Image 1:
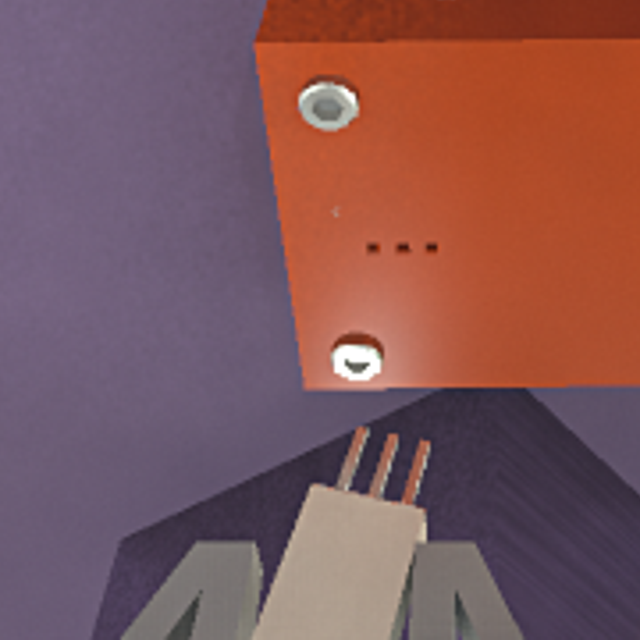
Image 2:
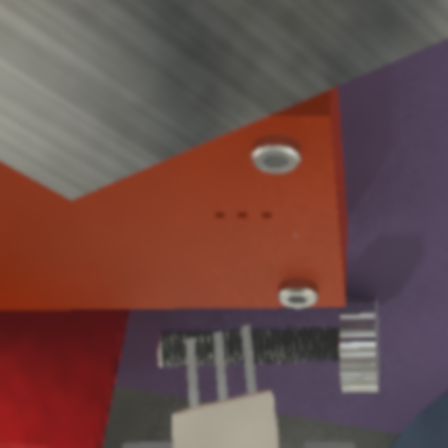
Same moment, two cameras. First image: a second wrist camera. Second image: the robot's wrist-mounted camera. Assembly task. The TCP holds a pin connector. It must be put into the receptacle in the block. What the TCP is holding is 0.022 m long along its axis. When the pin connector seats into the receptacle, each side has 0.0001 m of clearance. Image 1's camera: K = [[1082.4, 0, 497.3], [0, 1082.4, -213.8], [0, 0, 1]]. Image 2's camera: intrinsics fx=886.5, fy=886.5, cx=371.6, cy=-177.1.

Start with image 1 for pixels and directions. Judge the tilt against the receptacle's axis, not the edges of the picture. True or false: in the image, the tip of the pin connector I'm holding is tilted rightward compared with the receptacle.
True
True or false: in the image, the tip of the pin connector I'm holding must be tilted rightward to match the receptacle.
False
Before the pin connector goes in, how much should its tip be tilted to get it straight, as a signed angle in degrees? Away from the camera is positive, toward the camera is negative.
-3°
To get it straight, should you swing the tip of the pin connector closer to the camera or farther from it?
closer
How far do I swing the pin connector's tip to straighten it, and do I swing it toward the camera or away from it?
3°, toward the camera
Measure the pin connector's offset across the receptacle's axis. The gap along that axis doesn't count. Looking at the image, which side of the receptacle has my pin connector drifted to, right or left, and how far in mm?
Right, 0.8 mm
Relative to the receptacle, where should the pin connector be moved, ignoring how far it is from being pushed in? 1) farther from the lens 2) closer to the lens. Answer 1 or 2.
2
